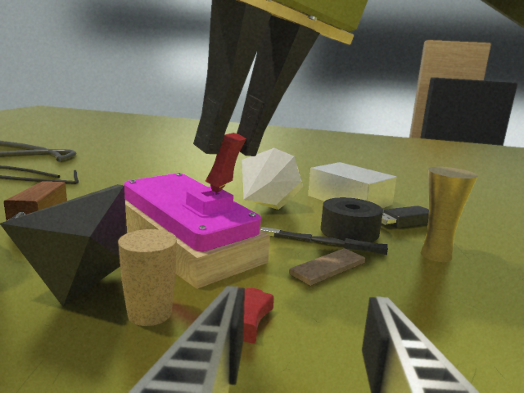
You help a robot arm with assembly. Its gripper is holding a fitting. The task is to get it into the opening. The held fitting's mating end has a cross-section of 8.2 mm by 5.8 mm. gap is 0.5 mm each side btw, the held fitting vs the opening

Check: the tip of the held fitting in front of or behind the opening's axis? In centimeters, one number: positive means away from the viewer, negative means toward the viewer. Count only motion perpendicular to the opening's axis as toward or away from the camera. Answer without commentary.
0.3
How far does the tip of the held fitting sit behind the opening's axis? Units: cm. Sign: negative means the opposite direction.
0.3
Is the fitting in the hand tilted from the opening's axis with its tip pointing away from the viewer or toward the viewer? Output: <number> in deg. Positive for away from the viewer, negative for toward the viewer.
2
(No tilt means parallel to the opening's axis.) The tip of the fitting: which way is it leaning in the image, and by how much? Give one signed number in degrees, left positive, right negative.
12°
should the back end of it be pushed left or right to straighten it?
left
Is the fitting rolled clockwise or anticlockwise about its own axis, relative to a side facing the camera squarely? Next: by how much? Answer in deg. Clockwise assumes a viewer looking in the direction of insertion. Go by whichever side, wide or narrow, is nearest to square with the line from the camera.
Can't tell exactly from this view: probably between 49° clockwise and 15° clockwise. I'd look again from closer, or from another side.
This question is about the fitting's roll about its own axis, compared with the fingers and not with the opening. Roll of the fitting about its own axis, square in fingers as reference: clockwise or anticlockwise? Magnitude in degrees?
Hard to tell from this view: somewhere between 12° anticlockwise and 46° anticlockwise. A closer look or another angle would help.
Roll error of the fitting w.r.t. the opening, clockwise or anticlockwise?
anticlockwise
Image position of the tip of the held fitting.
[216, 190]
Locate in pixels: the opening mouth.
[210, 193]
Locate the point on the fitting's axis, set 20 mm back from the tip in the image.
[226, 159]
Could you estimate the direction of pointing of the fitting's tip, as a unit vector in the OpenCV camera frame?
[-0.32, 0.88, 0.36]
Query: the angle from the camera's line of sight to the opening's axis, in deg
69
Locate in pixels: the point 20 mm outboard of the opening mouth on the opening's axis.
[212, 160]
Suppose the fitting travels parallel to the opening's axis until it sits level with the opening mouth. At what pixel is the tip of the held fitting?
[216, 191]
